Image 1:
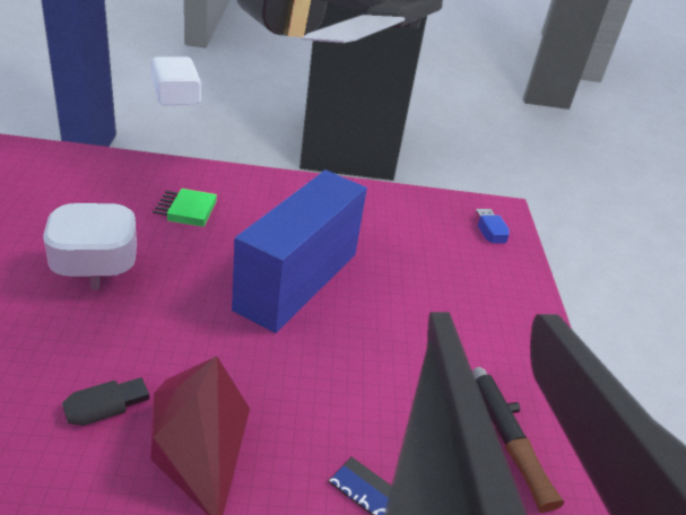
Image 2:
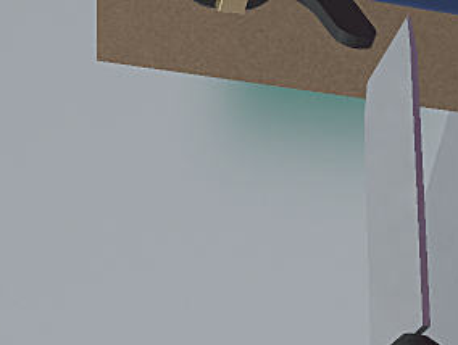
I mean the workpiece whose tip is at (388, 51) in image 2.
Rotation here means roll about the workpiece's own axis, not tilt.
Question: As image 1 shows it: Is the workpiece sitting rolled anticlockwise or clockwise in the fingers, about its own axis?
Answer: Anticlockwise
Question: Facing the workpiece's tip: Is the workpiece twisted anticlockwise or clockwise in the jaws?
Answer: Anticlockwise
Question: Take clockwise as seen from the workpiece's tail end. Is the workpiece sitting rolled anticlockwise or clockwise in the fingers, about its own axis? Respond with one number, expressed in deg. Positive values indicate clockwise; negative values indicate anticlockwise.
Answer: 15
